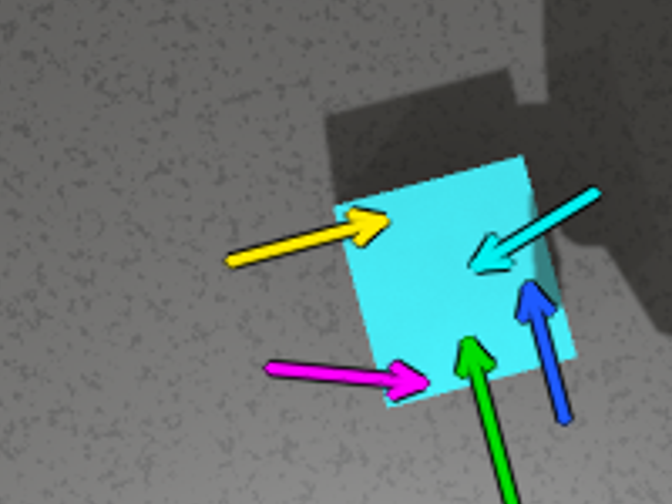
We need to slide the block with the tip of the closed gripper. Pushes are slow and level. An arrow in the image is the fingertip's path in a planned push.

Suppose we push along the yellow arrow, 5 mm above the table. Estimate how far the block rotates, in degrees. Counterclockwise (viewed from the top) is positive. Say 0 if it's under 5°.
-38
